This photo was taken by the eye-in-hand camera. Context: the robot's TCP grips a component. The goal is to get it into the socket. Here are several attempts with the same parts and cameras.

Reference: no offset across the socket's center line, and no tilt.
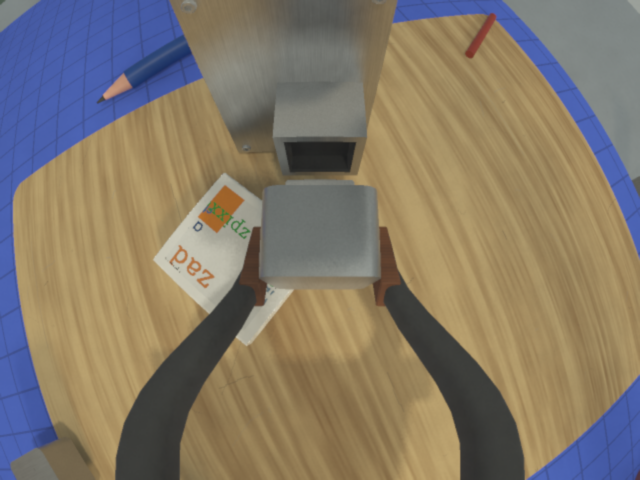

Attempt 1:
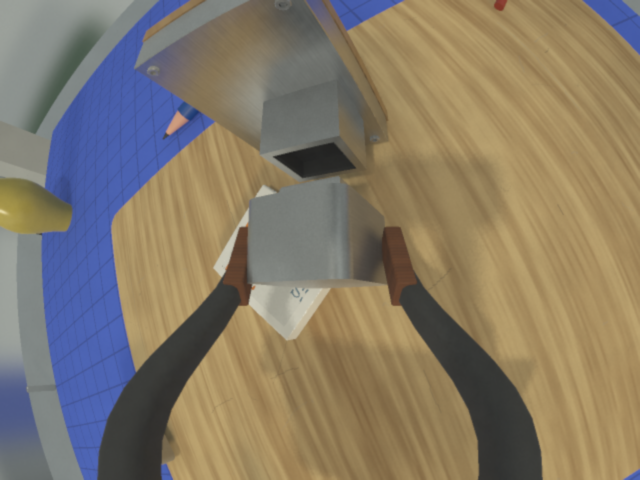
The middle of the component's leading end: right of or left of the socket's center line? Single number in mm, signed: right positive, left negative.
+2.2

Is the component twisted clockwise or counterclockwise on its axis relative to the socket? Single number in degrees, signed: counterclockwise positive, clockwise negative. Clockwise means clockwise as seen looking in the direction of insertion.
+2

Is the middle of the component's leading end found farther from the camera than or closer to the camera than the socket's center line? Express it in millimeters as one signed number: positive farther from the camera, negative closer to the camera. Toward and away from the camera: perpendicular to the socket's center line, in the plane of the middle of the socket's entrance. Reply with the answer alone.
-5.0

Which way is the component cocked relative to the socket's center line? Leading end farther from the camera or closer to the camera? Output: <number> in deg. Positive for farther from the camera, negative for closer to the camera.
0

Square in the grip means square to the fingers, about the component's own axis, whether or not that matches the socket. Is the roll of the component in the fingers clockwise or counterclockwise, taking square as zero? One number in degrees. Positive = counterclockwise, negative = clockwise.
+26

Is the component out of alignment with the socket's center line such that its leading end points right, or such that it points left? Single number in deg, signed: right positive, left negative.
0
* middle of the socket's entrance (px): (316,162)
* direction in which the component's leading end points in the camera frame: [-0.01, -0.98, 0.19]

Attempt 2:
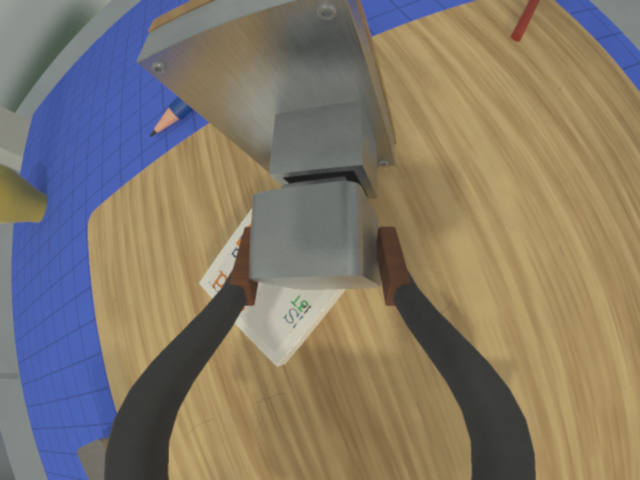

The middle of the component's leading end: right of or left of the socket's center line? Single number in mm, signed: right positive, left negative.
-1.8

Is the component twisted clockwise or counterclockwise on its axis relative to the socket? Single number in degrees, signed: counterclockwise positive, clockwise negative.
0

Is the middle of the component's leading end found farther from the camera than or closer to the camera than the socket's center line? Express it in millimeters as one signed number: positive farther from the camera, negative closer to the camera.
+0.6

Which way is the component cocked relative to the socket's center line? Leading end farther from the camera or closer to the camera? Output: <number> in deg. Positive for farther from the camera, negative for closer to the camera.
+1

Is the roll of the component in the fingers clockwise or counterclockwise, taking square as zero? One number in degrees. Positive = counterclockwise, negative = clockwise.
+18

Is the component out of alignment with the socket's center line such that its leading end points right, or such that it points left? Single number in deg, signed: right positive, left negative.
-2
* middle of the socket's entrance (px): (327,187)
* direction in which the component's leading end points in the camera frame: [0.00, -0.97, 0.22]

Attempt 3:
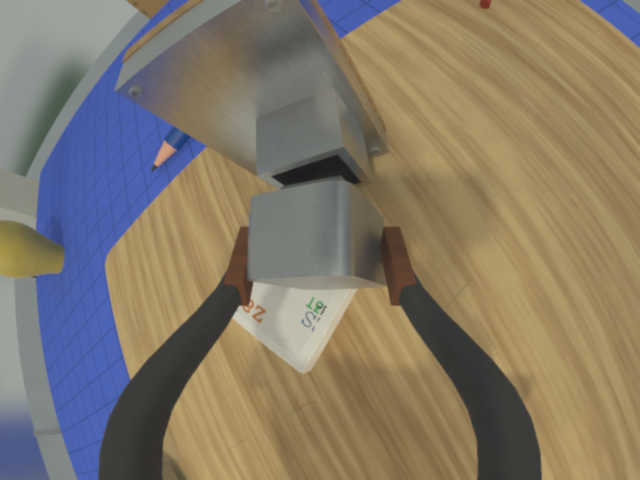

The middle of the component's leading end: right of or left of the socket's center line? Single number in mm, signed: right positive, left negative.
+1.2

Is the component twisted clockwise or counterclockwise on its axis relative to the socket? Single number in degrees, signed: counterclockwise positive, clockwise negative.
0

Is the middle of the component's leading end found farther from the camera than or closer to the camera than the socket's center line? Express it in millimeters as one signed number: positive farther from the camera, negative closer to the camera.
+2.5

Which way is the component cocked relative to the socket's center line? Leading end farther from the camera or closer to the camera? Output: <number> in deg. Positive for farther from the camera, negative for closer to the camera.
-2

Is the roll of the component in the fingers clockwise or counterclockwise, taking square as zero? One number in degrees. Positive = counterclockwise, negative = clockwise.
+25

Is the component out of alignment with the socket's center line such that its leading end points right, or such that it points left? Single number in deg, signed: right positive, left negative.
+6
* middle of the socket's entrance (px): (318,179)
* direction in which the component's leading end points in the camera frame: [0.00, -0.97, 0.22]

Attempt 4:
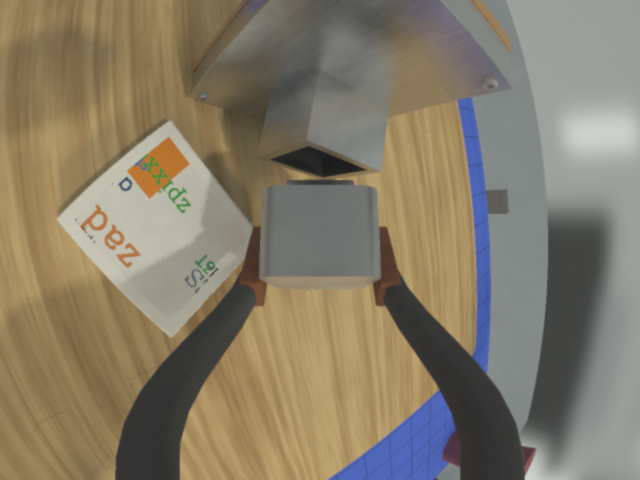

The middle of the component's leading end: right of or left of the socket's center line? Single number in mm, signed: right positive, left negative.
+2.5

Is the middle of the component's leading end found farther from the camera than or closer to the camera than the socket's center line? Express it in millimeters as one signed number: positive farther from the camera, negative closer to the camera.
+6.4

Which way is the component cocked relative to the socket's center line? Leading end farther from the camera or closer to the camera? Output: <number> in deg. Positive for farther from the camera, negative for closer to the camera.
+10

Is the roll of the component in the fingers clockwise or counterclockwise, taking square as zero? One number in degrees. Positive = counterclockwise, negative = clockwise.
0

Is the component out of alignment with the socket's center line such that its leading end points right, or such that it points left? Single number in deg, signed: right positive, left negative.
-8
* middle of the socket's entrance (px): (317,164)
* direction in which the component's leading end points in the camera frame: [0.00, -0.97, 0.22]

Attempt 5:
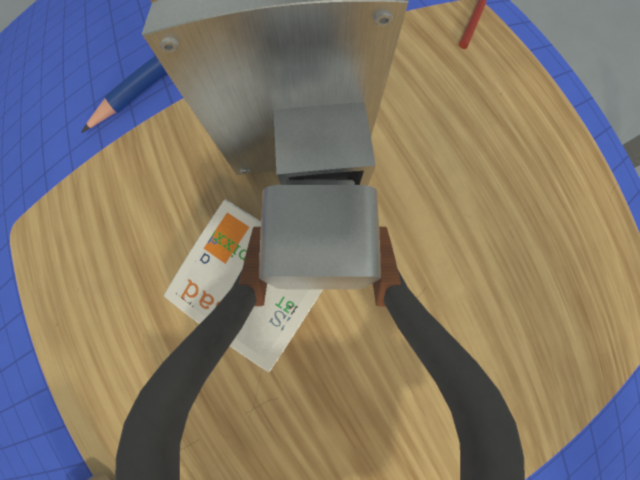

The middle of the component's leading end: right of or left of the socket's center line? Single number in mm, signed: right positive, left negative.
-2.4

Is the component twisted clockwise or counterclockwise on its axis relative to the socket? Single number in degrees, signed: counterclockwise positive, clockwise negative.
-1

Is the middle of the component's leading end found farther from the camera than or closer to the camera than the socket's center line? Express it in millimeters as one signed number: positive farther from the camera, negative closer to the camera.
+0.4

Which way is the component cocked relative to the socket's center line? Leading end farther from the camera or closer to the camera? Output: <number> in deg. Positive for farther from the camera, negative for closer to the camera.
+3

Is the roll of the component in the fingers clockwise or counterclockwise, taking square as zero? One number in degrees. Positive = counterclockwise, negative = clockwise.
0

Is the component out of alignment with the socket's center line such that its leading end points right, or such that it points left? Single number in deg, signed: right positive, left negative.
+5
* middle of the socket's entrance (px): (326,186)
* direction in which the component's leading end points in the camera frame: [0.00, -0.97, 0.22]

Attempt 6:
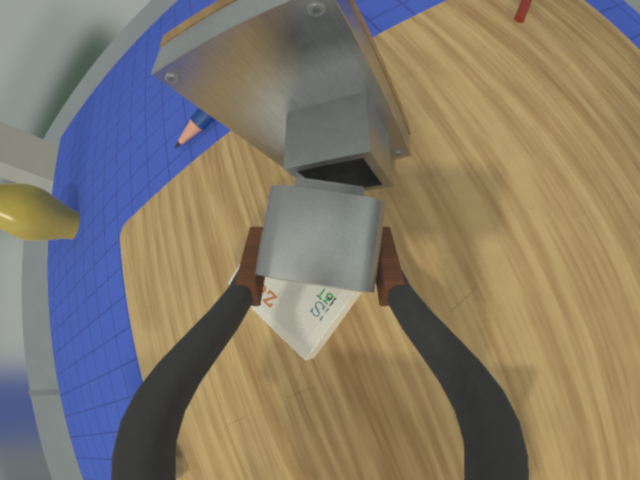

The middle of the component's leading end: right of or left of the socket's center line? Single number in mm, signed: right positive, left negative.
-4.5

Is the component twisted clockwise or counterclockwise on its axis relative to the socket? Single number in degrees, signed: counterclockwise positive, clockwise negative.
-25

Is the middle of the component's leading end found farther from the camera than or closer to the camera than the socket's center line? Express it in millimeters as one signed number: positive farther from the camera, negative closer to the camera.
-3.0

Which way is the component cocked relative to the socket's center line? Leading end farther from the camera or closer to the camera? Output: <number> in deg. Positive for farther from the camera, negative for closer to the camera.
-4

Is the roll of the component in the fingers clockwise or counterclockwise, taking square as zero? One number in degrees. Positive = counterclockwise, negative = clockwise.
0

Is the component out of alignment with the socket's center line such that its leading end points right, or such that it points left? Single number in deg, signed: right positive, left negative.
+9
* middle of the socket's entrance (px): (342,178)
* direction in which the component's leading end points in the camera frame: [0.15, -0.98, 0.15]

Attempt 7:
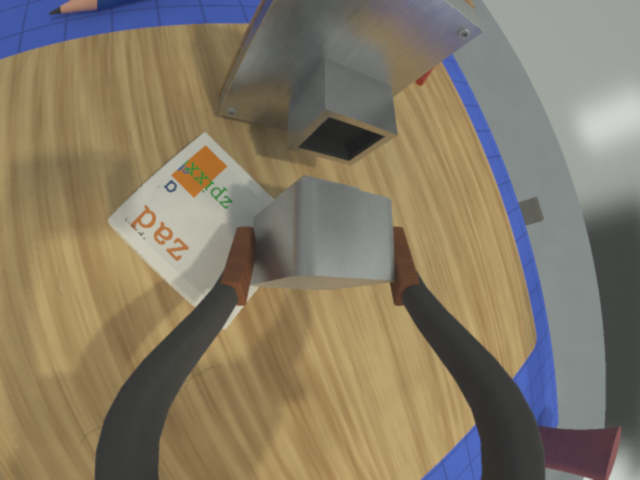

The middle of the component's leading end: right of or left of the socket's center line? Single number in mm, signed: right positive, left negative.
-8.8

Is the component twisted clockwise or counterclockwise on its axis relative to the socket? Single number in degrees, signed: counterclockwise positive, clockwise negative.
0

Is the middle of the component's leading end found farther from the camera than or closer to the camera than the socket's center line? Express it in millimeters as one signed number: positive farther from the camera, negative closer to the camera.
-1.0

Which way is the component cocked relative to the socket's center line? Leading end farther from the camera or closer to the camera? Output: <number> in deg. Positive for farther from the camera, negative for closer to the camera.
0

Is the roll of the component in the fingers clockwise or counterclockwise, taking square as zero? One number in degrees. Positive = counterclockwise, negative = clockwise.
-29

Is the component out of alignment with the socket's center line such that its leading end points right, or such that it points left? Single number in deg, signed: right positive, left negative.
0
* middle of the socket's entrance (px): (340,141)
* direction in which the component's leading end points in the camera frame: [0.01, -0.98, 0.22]
